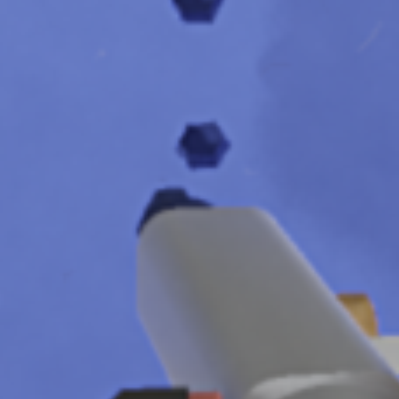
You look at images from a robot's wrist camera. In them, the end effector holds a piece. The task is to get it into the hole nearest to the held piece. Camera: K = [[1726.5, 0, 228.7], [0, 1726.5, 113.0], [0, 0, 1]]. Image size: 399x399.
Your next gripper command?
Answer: Swing the piece's rear end 9.3 deg left and 2.2 deg toward the camera, pivoting on its tip. Roll it 3.7 deg counterclockwise, as seen from its rear end. Shift the piece 4 mm right and 2 mm away from the camera. Then slide it straight in.
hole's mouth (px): (202, 146)
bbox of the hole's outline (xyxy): [177, 123, 228, 169]
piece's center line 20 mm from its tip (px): (216, 284)
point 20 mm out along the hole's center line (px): (213, 202)
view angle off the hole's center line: 16.3 deg
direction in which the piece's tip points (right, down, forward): [-0.23, -0.27, 0.94]
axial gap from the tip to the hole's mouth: 27 mm
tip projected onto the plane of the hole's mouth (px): (160, 131)
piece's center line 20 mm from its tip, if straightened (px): (177, 283)
